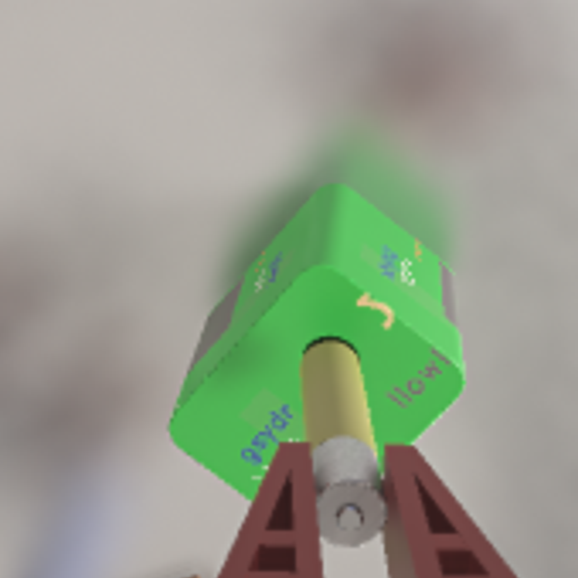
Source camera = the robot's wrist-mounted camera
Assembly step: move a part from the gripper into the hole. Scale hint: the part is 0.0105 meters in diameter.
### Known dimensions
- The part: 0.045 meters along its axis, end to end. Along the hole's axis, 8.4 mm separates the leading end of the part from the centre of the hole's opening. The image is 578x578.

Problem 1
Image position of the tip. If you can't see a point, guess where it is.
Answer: [329, 368]
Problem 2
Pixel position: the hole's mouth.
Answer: [330, 362]
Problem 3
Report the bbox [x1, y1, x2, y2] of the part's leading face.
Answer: [300, 341, 358, 394]
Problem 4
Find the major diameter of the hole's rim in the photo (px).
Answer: 60 px
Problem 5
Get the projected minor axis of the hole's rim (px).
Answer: 53 px
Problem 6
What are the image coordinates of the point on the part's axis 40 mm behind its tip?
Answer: [346, 498]
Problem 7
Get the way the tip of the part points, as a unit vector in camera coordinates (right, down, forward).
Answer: [-0.01, -0.23, 0.97]
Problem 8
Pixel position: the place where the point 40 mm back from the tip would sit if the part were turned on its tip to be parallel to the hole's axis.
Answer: [312, 510]
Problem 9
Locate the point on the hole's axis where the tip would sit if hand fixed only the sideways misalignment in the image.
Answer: [327, 386]
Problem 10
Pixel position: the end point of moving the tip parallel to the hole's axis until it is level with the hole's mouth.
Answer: [332, 345]
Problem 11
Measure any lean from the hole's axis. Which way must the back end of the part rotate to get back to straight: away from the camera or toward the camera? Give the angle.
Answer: Away from the camera, 4°
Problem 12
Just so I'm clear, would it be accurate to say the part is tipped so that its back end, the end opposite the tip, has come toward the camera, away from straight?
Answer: Yes
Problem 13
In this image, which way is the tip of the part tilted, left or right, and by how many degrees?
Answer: Left, 7 degrees
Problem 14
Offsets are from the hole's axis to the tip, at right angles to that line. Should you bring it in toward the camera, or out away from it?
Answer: Out away from it
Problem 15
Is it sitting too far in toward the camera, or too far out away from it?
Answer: Too far in toward the camera
